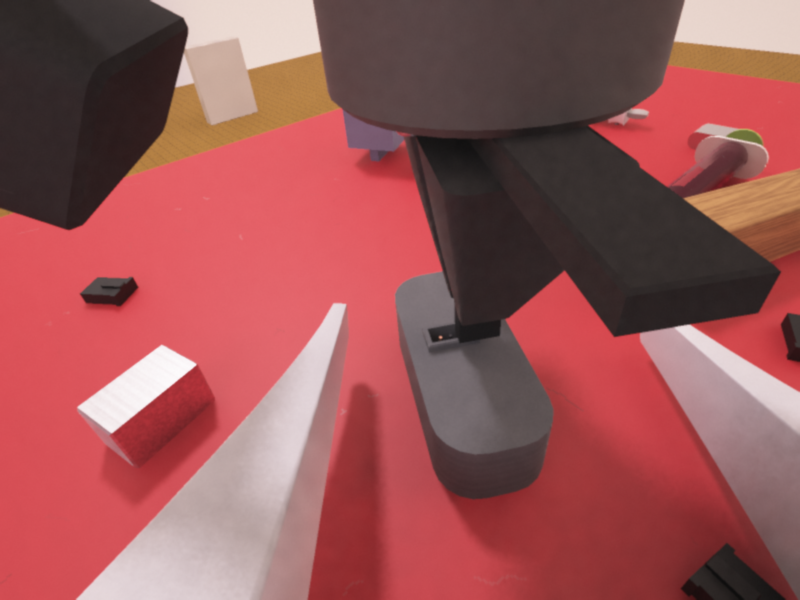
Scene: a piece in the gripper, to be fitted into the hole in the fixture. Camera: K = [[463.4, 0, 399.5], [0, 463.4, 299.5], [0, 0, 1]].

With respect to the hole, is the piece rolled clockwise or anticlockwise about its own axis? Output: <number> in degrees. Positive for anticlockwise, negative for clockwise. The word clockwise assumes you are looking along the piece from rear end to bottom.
-2
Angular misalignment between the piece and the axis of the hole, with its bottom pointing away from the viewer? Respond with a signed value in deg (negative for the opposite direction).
2
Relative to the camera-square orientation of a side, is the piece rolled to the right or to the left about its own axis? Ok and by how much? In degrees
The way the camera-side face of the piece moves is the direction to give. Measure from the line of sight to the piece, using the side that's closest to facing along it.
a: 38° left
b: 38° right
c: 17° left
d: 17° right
d
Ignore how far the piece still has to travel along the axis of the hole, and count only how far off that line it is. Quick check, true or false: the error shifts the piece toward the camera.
True
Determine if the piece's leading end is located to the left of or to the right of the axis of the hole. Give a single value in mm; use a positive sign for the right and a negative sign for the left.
7.9
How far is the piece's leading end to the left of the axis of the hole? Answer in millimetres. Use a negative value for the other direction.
-7.9
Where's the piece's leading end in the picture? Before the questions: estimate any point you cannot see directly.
[477, 333]
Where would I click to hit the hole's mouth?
[450, 331]
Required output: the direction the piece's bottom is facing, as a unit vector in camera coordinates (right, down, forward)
[0.10, 0.75, 0.66]
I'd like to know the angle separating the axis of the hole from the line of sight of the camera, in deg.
46°
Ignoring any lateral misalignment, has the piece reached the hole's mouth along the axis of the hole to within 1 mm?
Yes
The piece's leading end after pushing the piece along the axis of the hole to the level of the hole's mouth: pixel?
[477, 334]
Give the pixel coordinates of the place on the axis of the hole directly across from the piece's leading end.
[450, 330]
